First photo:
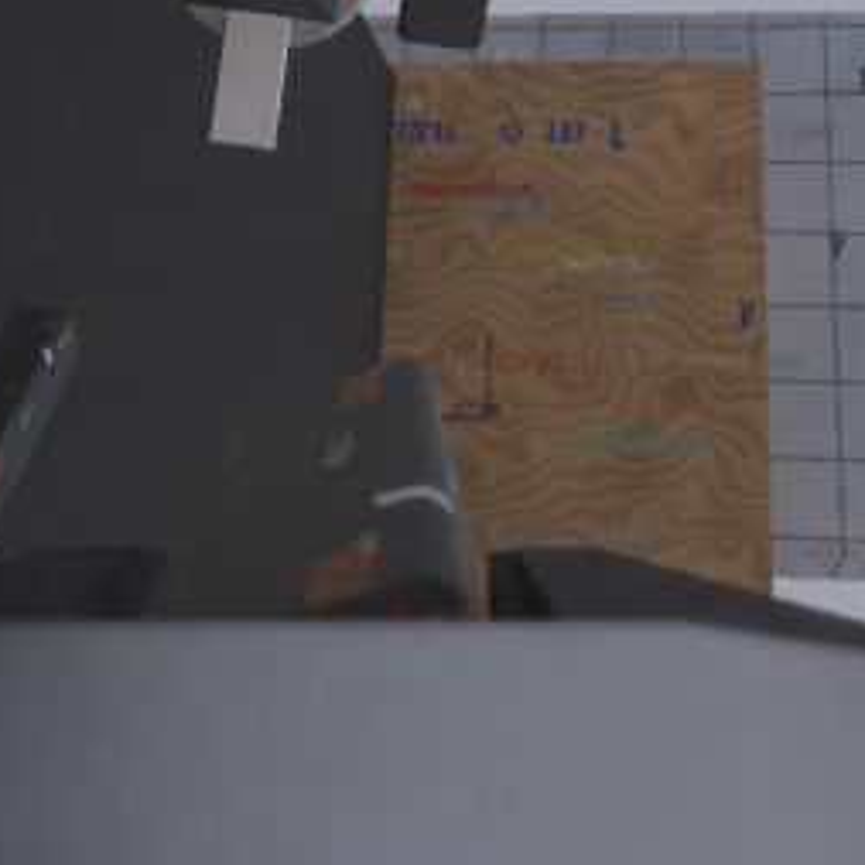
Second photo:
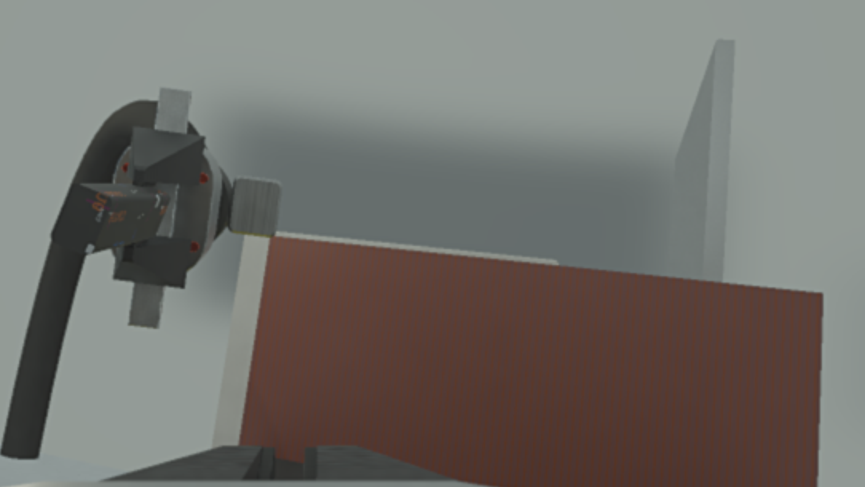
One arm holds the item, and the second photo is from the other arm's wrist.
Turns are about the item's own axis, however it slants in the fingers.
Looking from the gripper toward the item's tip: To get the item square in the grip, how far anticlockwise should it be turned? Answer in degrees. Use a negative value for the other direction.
-15

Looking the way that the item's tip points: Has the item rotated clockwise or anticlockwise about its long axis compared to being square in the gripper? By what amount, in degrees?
15° anticlockwise

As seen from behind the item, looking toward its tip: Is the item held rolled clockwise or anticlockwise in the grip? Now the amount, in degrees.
15° anticlockwise

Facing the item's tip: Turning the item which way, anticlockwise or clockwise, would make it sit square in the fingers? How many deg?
15° anticlockwise
